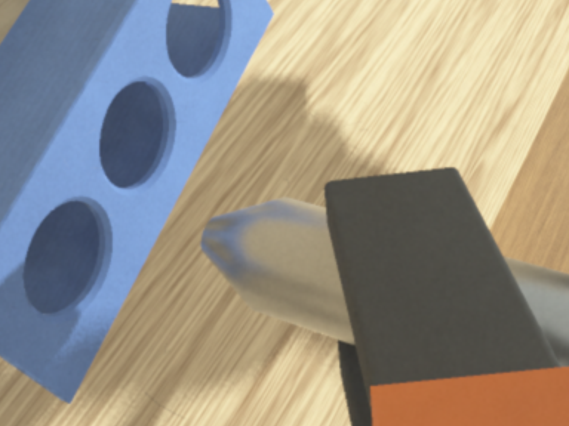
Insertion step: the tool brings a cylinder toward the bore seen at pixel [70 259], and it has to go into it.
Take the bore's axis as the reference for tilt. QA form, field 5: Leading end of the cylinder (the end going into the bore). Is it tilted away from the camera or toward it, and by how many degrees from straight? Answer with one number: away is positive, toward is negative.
-7°

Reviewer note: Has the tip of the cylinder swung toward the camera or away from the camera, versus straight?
The tip has swung 7° toward the camera.

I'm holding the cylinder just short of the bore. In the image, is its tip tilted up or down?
Up

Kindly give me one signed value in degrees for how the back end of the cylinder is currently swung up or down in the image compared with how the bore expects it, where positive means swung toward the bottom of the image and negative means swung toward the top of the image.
+2°

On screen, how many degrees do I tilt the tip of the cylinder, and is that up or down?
2°, down

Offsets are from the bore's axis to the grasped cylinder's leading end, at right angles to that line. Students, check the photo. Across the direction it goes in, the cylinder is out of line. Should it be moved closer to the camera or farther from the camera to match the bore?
Closer

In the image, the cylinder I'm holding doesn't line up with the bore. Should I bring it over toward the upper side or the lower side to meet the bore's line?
lower
